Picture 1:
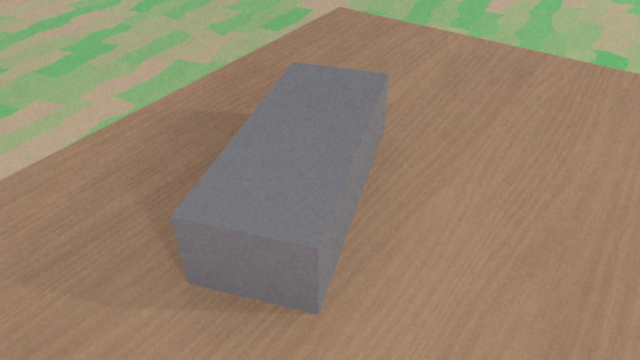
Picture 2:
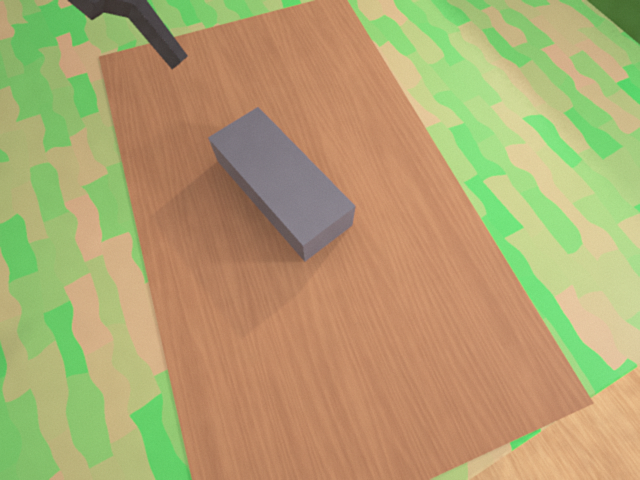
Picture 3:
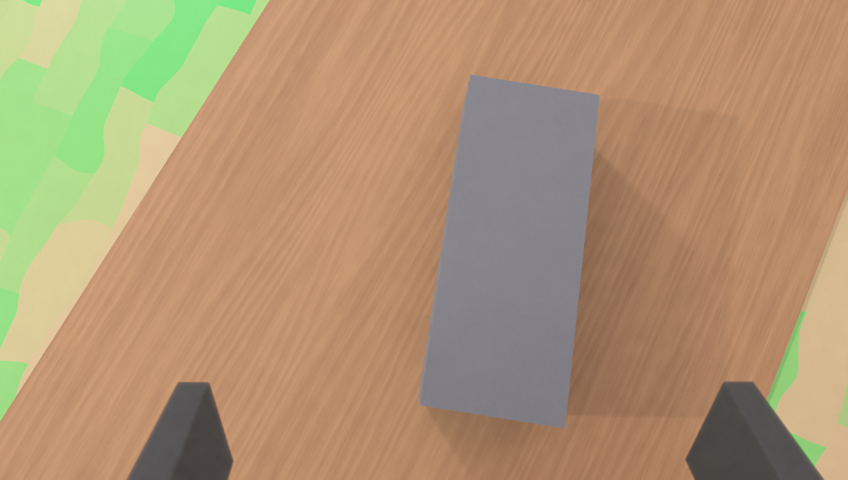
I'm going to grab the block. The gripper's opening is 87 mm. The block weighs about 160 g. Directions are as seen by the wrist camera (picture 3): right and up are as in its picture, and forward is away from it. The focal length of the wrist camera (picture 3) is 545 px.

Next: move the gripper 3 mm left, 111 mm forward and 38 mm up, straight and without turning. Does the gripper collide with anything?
Yes.
